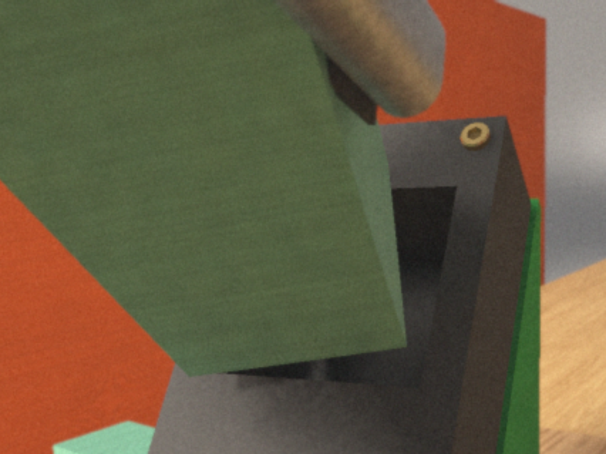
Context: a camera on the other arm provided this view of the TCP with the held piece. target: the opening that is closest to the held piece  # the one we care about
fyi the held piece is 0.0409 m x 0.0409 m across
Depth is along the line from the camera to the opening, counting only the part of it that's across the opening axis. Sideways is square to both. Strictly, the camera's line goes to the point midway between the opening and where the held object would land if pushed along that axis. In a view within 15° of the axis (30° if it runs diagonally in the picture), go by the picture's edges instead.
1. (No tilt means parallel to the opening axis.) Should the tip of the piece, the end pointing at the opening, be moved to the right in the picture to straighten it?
Yes

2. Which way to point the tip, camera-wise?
Toward the camera.

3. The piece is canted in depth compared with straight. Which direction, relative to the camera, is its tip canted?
Away from the camera

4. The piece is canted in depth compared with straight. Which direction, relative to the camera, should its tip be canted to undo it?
Toward the camera

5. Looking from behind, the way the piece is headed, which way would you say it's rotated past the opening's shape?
Counterclockwise.

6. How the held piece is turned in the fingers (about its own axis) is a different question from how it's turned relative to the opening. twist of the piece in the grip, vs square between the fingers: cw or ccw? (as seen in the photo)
ccw

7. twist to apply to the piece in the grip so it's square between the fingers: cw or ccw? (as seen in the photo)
cw

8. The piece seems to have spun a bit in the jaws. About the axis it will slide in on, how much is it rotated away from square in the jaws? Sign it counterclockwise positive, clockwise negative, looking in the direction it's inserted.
16°

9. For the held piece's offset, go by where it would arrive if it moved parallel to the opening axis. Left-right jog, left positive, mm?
-5 mm

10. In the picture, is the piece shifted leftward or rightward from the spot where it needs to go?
It's shifted leftward.

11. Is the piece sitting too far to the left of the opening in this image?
Yes
